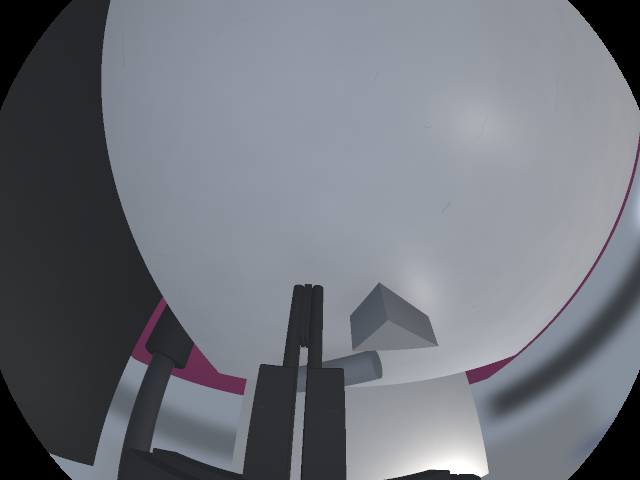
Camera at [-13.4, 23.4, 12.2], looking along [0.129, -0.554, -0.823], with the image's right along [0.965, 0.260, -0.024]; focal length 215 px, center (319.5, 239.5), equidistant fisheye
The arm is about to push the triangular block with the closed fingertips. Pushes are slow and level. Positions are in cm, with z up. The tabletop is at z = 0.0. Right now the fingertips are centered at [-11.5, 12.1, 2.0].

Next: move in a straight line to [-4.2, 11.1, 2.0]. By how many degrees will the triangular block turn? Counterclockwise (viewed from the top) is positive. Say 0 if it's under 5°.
-24

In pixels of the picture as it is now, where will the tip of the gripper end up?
[392, 312]
